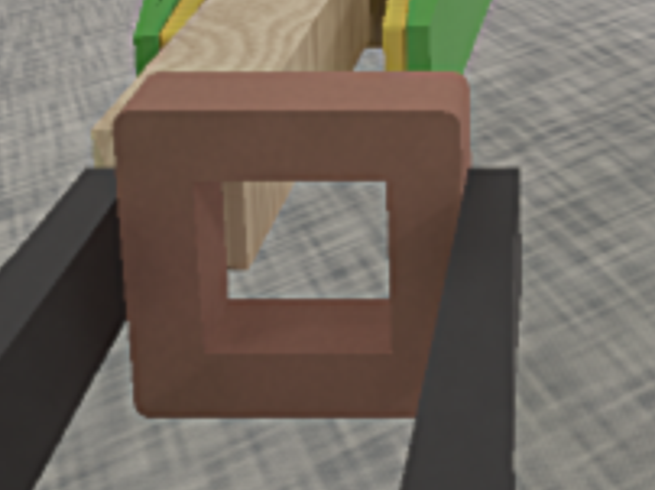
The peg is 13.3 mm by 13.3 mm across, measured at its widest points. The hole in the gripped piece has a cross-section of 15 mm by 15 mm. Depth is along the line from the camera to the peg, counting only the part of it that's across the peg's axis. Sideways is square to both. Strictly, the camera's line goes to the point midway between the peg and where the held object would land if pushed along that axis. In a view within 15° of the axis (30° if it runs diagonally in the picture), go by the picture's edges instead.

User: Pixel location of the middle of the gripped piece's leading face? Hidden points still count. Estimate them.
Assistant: (313, 218)

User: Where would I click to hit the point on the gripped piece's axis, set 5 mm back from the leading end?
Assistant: (299, 255)

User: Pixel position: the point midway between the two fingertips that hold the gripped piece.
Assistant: (309, 218)

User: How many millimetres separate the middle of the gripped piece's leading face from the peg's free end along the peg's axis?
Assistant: 2.0 mm

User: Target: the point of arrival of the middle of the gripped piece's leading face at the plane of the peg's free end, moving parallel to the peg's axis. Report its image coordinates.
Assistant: (319, 205)

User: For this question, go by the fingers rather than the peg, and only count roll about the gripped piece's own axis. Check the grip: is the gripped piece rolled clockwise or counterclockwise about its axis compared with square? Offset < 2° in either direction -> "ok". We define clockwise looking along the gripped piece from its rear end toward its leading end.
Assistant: ok

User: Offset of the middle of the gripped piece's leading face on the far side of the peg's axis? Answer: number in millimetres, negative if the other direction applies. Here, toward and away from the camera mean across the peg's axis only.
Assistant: -8.1

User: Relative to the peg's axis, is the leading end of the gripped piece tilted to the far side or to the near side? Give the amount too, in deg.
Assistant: far side, 1.3°

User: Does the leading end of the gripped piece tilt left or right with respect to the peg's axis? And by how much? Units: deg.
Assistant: left, 2.2°
